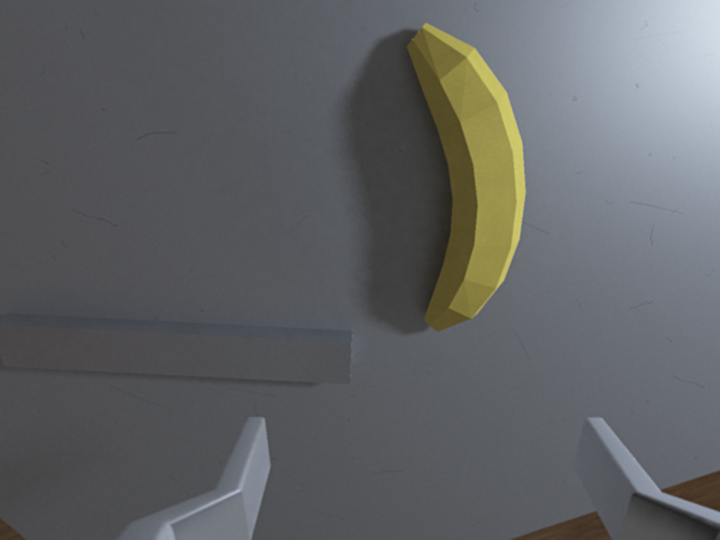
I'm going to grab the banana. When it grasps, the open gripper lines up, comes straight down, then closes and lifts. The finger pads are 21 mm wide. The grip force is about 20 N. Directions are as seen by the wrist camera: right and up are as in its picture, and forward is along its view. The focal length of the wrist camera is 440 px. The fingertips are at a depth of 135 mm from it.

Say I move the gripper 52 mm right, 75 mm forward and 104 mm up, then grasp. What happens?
It's held firmly, and lifts cleanly.

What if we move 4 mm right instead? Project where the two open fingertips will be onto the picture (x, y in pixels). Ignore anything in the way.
[279, 443] and [590, 444]

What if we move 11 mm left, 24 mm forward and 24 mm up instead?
[251, 350] and [514, 350]

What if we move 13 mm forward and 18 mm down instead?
[275, 481] and [559, 483]

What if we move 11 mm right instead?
[304, 443] and [615, 444]

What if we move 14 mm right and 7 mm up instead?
[311, 421] and [623, 421]

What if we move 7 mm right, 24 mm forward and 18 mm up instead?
[302, 368] and [566, 368]

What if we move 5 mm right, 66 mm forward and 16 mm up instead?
[308, 352] and [517, 352]

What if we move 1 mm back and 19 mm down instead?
[267, 508] and [580, 510]
